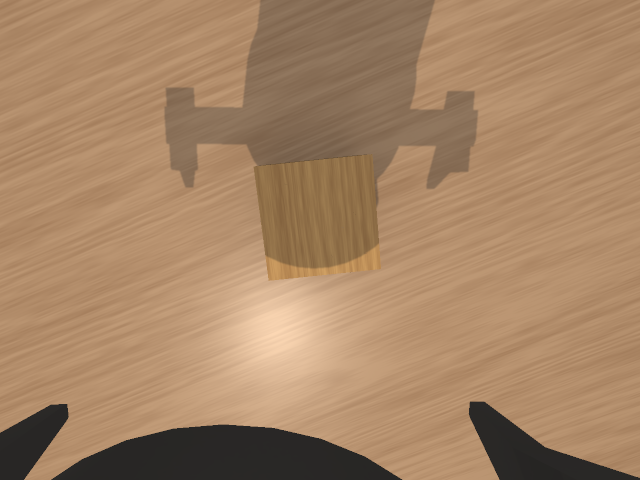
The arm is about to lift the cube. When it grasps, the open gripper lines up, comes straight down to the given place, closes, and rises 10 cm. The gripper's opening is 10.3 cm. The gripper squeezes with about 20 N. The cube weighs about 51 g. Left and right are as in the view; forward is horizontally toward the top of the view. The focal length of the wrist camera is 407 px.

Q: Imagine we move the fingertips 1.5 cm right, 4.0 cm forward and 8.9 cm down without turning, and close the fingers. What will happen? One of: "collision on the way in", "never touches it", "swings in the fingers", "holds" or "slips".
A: holds
